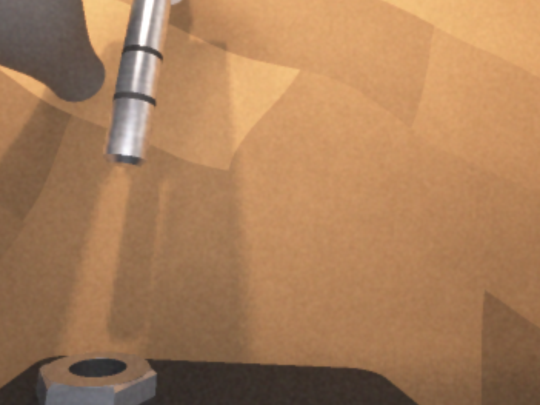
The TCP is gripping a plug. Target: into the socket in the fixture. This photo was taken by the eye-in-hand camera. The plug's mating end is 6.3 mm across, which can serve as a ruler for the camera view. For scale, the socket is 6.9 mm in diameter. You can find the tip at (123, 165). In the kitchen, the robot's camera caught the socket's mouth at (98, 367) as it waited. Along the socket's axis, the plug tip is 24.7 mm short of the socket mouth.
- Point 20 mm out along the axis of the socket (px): (118, 199)
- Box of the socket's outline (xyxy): [68, 358, 127, 377]
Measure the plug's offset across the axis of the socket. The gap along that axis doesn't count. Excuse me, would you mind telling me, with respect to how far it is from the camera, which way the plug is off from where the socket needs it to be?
Too near the camera
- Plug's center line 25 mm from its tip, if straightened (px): (141, 13)
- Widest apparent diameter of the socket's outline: 59 px
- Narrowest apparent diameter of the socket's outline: 19 px
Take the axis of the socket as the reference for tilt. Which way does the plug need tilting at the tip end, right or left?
Right
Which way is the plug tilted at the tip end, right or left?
Left
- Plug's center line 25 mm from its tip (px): (149, 13)
